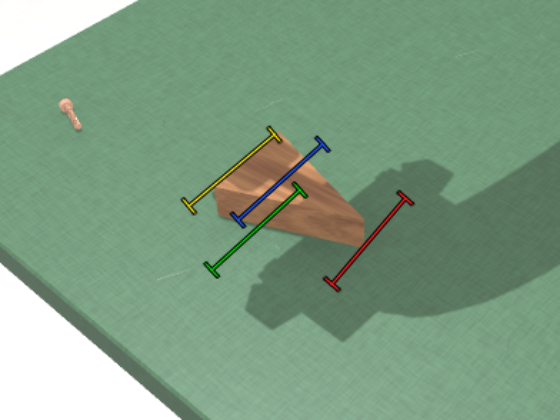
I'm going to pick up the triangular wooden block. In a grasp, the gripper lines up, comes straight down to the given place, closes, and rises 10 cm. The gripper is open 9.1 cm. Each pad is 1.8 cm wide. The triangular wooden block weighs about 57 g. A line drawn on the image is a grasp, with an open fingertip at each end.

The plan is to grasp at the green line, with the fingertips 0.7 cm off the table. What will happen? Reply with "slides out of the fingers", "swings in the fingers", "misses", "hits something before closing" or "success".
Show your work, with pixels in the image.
Open fingertips: (211, 270) and (299, 190)
Way in: a finger hits the triangular wooden block at (290, 162).
Answer: hits something before closing
